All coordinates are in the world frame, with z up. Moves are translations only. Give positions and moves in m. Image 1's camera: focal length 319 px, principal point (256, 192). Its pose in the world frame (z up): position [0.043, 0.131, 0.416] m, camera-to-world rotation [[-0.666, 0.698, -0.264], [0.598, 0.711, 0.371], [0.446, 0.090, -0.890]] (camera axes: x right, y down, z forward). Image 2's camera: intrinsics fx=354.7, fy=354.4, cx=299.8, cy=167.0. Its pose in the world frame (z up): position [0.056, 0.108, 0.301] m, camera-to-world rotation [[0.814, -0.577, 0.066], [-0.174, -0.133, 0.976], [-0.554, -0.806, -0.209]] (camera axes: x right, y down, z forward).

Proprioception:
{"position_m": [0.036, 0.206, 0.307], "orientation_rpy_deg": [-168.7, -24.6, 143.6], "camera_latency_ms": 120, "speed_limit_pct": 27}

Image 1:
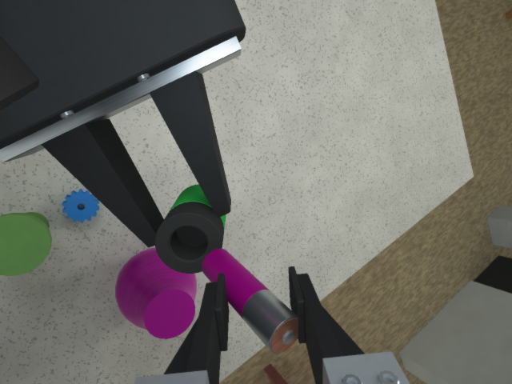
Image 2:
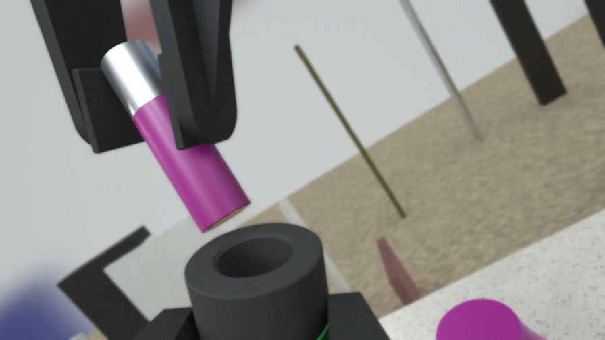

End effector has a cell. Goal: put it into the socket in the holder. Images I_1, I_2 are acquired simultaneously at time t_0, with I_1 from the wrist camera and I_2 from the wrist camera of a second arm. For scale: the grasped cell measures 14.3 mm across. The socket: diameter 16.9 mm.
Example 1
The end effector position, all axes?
[0.036, 0.206, 0.307]

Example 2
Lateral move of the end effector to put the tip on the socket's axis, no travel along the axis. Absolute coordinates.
[0.040, 0.193, 0.303]
